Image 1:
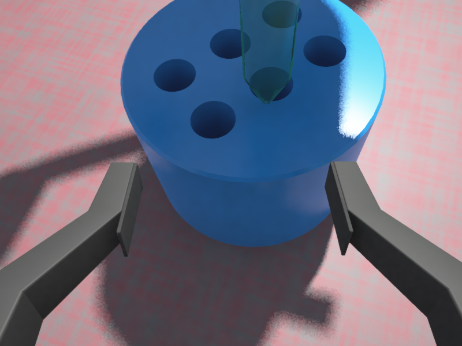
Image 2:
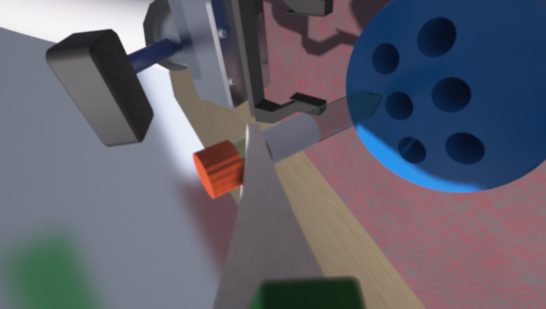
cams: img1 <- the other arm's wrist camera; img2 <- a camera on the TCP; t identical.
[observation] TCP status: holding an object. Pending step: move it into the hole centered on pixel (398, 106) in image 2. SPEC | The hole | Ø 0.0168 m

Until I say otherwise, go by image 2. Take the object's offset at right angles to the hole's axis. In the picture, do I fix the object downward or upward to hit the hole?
Fix it downward in the picture.

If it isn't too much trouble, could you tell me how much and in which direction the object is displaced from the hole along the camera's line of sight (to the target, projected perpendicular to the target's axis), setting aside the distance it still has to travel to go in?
6 mm away from the camera
